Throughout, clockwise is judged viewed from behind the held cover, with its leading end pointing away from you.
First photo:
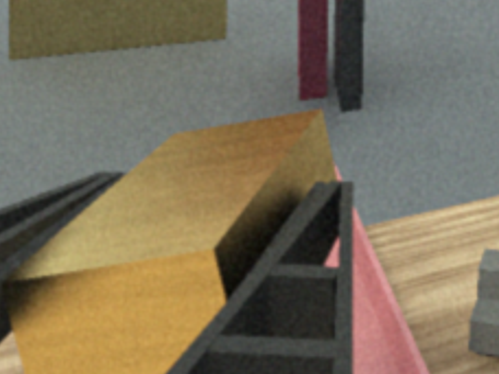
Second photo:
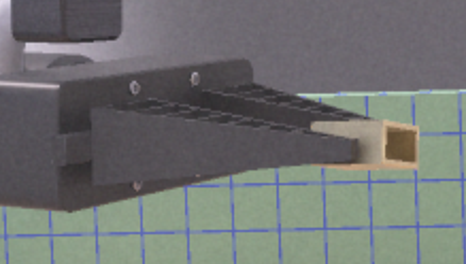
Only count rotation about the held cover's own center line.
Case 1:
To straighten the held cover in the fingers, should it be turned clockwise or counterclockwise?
Clockwise
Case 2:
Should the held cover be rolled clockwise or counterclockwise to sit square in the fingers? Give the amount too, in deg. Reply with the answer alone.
Clockwise, 12 degrees
